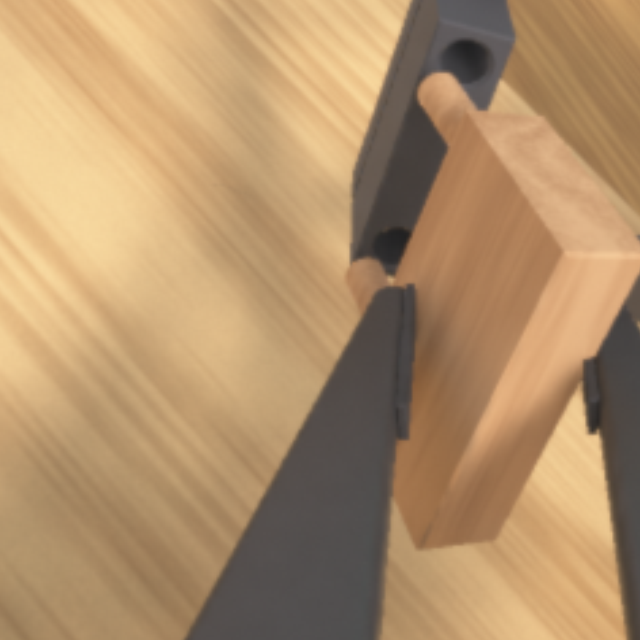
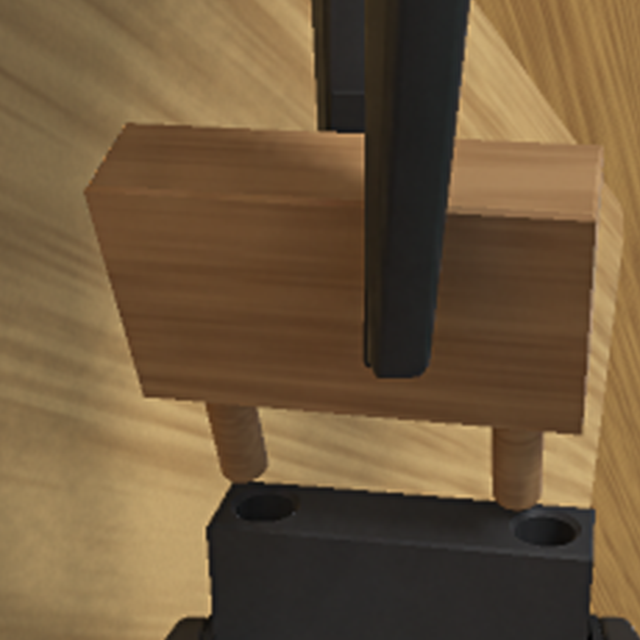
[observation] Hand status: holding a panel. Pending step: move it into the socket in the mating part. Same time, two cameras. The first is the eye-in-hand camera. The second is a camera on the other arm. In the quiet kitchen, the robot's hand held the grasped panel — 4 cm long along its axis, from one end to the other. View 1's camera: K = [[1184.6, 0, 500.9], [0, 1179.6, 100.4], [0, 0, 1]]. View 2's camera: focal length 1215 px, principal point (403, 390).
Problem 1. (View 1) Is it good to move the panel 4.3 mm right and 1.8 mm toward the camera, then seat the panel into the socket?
No. Swing the panel's tail end 18.4° left and 7.6° toward the camera, pivoting on its leading end. Then make that move, and push it straight in.
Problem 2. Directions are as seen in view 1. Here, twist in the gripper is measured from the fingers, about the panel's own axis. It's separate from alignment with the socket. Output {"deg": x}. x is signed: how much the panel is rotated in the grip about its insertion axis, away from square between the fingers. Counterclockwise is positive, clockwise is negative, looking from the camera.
{"deg": -24.1}
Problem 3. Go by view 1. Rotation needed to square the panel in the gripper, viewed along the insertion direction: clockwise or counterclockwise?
Counterclockwise
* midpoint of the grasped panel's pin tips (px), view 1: (397, 182)
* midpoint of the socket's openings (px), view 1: (429, 160)
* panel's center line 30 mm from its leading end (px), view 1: (491, 346)
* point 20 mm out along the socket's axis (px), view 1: (437, 253)
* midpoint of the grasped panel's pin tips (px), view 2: (378, 481)
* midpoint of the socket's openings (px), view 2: (403, 515)
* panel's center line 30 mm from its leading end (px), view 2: (353, 257)
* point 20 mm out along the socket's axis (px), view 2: (403, 336)
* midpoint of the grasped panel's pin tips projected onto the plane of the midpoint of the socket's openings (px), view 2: (378, 496)
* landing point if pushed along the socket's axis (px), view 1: (396, 174)
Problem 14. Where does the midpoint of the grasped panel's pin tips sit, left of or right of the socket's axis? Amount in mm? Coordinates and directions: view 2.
left, 2.6 mm
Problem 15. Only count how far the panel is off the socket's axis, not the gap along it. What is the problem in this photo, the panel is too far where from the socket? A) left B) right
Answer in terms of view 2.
A
